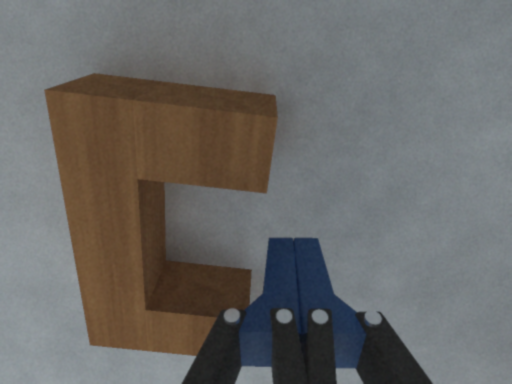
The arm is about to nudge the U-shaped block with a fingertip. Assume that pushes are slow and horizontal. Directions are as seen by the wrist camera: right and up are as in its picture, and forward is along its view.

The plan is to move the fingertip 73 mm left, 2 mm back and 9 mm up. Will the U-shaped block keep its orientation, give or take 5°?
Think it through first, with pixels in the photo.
The push goes from [292, 255] to [106, 233].
In the photo, it goes mostly left.
The center of mass is at [159, 228]. Projected to the push's height, it's at [153, 240].
The push's line passes through the center of mass.
Pushing left, through the center of mass, slides it with almost no turn.
Answer: Yes
